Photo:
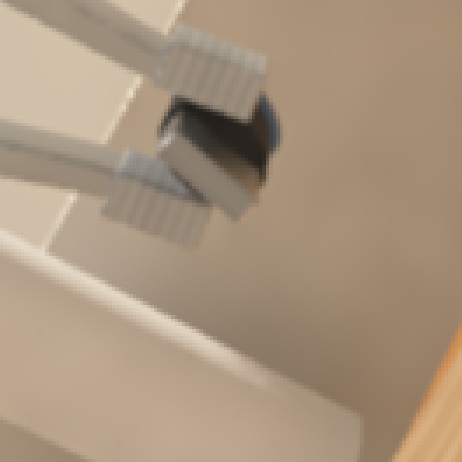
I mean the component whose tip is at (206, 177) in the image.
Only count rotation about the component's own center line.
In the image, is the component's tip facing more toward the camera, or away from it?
toward
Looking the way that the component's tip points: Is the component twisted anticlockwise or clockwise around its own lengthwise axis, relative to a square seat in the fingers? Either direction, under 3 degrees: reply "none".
anticlockwise
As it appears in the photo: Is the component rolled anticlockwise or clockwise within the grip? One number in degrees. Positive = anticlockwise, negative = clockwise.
-20
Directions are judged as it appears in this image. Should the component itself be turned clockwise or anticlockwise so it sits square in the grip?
anticlockwise
